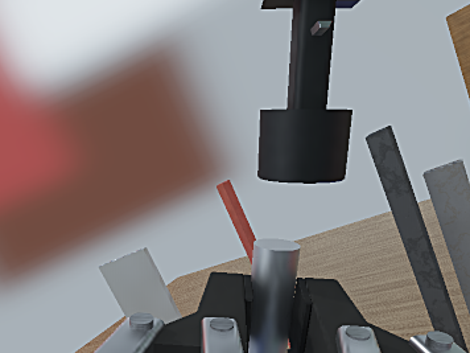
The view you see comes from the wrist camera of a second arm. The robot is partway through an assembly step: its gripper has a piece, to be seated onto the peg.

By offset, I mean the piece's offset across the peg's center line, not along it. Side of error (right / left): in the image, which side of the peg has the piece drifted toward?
Right
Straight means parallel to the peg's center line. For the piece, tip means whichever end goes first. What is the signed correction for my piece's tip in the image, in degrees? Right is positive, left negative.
-3°
